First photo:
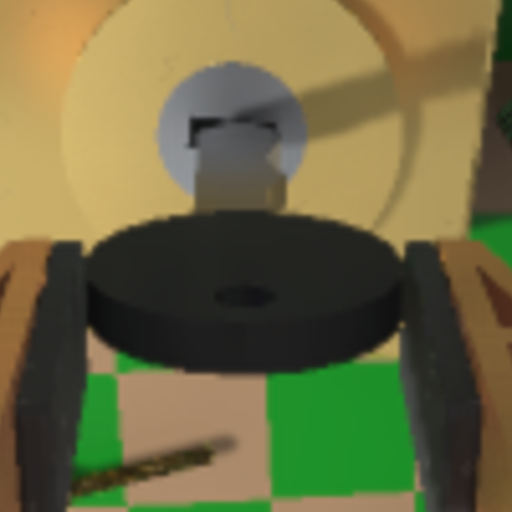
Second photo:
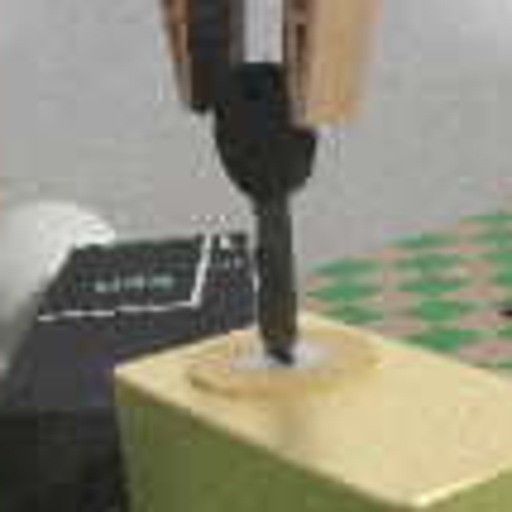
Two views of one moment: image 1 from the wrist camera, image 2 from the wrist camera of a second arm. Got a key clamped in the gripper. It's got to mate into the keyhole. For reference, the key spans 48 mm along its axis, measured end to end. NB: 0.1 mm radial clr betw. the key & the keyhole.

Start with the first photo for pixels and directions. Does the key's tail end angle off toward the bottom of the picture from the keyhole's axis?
Yes
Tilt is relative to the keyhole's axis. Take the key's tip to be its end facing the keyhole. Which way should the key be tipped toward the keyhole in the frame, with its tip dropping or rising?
dropping
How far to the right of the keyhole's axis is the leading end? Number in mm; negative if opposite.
0.8
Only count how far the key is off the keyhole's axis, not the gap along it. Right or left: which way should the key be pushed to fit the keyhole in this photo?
It should be pushed to the left.
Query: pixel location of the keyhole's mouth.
[231, 135]
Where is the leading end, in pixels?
[240, 137]
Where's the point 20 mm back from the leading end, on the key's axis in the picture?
[242, 208]
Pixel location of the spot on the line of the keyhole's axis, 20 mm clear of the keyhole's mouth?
[232, 199]
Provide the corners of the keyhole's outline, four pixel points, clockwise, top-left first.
[190, 116], [276, 123], [273, 155], [187, 147]
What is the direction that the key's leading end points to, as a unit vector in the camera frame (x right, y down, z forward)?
[0.00, -0.37, 0.93]
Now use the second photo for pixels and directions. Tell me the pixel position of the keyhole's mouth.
[281, 356]
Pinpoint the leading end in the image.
[279, 354]
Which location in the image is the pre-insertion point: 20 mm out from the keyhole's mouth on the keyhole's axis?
[270, 237]
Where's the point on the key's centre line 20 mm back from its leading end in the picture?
[270, 234]
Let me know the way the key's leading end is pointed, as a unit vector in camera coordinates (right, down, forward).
[0.05, 0.97, 0.24]
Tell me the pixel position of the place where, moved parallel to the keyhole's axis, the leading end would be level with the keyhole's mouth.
[279, 355]
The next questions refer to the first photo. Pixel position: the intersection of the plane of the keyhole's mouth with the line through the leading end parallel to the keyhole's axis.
[240, 137]
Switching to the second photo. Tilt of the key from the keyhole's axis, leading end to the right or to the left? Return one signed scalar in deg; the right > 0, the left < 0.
-1
